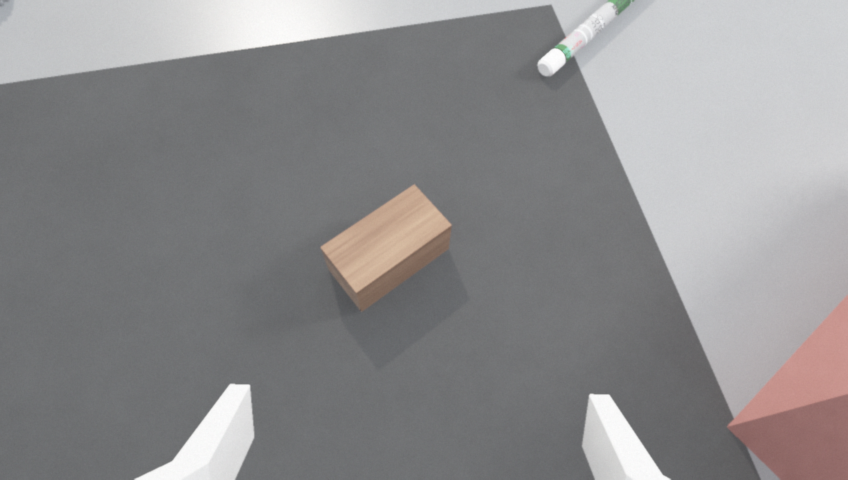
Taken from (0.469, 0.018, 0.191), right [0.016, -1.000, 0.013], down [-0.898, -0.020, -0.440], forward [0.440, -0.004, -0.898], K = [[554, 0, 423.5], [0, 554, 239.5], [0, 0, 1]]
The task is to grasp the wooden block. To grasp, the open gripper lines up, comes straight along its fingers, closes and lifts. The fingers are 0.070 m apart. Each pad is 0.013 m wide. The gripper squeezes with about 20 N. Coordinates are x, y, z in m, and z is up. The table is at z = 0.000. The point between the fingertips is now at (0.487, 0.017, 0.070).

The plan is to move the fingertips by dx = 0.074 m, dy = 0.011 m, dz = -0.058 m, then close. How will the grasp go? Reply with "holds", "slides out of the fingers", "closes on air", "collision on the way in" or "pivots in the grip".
holds

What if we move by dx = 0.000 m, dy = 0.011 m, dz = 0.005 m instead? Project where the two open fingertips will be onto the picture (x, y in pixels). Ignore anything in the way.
(188, 406) and (535, 416)

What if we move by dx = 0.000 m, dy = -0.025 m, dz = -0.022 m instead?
(379, 428) and (663, 436)

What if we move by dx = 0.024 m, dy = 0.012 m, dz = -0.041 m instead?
(260, 349) and (497, 356)

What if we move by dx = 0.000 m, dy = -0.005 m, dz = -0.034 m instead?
(305, 432) and (570, 440)

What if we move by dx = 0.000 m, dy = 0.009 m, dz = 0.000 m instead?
(208, 410) and (542, 420)

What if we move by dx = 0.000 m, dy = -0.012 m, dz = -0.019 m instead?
(321, 425) and (611, 433)
